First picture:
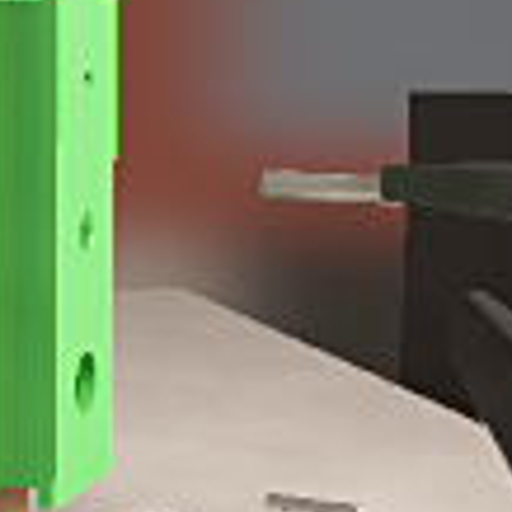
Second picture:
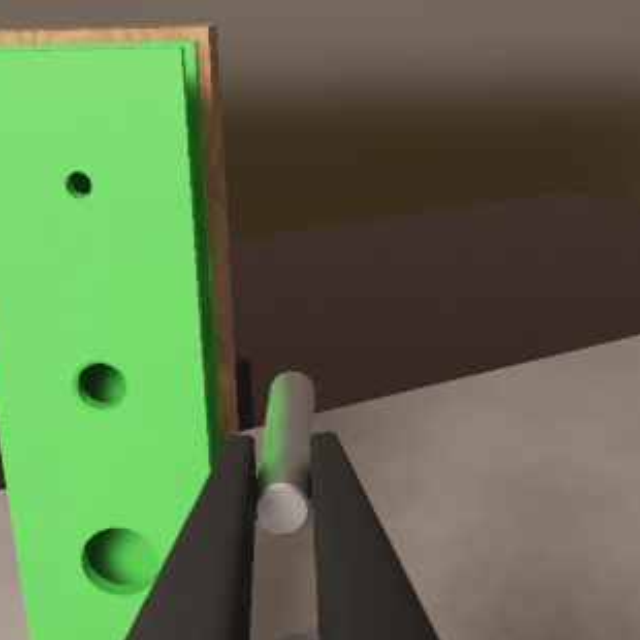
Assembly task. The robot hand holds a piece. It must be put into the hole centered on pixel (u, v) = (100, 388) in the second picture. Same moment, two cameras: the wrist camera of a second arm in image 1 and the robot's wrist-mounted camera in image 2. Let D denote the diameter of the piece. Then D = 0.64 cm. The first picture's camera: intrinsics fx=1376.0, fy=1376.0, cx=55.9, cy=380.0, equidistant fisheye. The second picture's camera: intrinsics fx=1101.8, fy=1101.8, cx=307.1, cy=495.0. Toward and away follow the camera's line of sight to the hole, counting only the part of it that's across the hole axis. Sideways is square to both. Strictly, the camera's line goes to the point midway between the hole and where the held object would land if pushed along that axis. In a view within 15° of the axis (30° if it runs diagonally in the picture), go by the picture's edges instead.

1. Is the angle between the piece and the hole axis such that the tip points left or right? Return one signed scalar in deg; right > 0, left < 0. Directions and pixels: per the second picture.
0

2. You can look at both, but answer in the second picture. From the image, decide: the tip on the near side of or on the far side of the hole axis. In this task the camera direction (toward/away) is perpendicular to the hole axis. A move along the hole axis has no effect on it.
Near side

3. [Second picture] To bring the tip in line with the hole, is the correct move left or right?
Left

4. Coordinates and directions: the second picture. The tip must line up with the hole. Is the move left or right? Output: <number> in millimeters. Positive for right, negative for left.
-28.3

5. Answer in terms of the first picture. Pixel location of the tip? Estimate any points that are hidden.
(263, 184)

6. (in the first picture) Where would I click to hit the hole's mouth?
(87, 232)

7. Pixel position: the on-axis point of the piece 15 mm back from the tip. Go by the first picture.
(324, 187)

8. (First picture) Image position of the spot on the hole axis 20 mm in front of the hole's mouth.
(173, 236)

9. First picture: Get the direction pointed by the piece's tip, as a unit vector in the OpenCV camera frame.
[-0.93, -0.08, 0.35]

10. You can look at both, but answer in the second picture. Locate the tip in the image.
(292, 391)

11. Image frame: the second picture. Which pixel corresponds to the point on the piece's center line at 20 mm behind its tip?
(287, 445)

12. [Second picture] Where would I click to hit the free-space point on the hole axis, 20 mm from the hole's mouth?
(76, 430)

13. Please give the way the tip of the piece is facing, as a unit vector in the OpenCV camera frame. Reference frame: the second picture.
[0.02, -0.42, 0.91]

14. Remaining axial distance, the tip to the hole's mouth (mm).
32.2 mm

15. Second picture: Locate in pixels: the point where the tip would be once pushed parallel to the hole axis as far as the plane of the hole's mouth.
(298, 327)

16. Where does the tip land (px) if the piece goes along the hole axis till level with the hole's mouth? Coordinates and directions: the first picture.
(135, 180)
